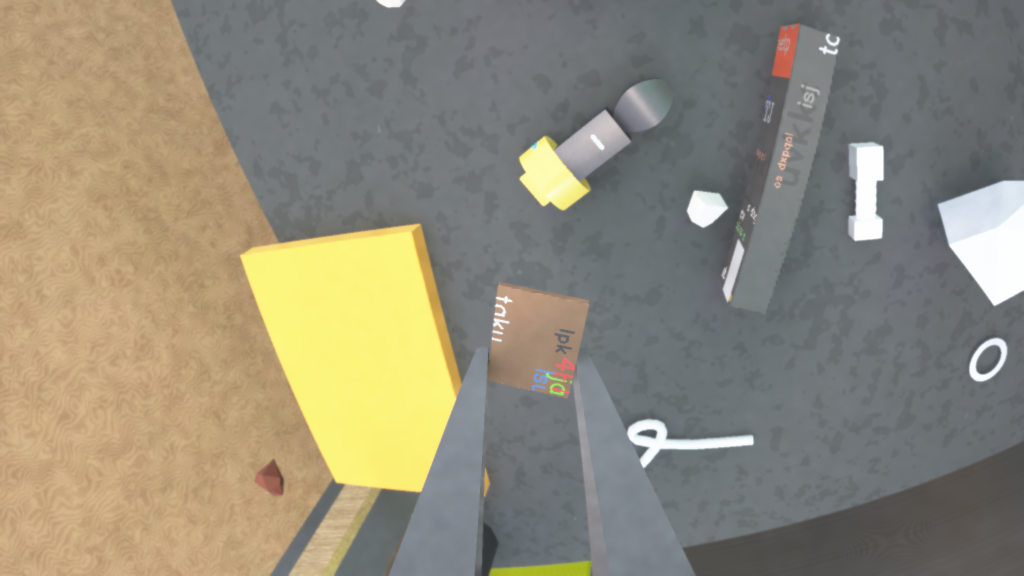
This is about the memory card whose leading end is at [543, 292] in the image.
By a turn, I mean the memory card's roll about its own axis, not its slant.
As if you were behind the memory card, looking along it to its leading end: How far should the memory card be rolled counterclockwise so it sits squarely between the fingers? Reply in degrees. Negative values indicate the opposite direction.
-12
